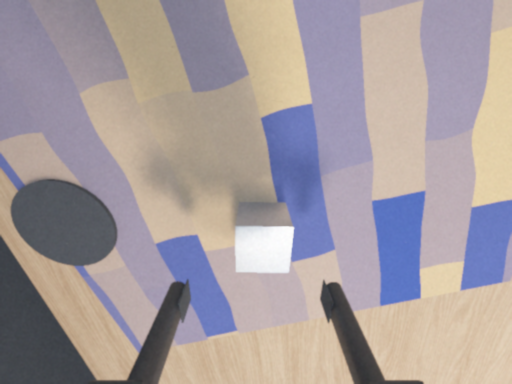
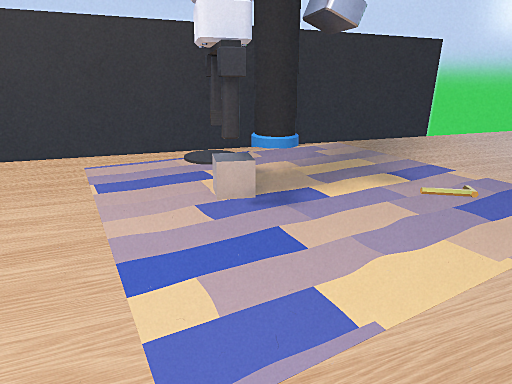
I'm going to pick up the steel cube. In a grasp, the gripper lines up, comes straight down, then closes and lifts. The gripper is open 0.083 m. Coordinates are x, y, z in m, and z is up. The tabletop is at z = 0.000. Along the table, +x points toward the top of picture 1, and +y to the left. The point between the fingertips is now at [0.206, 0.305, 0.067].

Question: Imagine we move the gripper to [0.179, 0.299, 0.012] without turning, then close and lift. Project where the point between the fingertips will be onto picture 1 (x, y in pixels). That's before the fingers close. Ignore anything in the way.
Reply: [262, 263]

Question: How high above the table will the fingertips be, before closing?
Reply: 0.012 m

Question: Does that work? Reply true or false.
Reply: false
